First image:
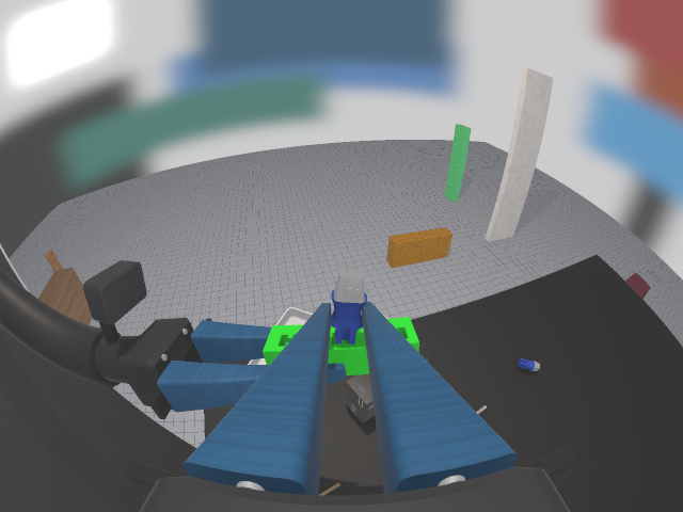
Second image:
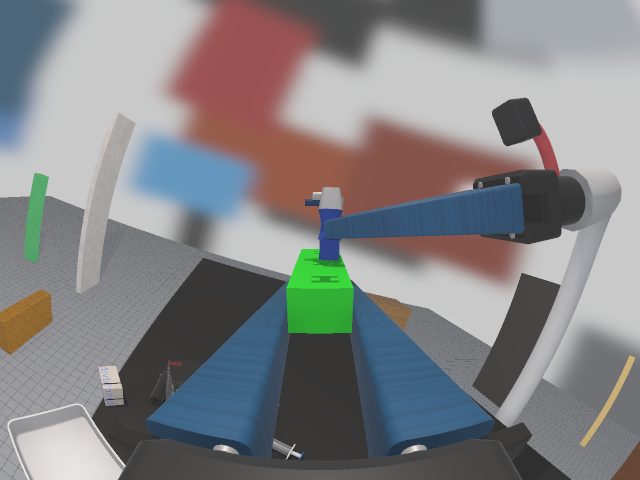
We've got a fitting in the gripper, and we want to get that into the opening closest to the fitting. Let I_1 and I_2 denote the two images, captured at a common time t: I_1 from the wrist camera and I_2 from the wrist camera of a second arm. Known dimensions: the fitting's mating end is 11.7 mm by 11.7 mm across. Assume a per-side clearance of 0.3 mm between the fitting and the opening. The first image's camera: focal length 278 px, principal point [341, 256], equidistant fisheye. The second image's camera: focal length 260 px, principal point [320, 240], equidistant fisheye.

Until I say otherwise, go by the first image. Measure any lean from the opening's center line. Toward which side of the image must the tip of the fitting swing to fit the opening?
Right
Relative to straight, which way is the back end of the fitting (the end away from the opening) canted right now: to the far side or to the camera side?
Camera side
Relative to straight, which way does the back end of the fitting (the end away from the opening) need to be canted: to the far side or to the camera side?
Far side
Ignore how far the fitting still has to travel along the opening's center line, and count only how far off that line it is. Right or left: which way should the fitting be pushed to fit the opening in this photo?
It should be pushed to the left.
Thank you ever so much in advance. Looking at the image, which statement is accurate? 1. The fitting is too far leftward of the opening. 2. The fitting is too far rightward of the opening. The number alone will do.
2
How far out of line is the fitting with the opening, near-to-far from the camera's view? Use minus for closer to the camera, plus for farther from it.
-2.9 mm
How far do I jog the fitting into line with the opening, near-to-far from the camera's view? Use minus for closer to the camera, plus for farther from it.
+2.9 mm
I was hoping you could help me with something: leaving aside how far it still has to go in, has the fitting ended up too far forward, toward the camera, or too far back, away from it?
forward
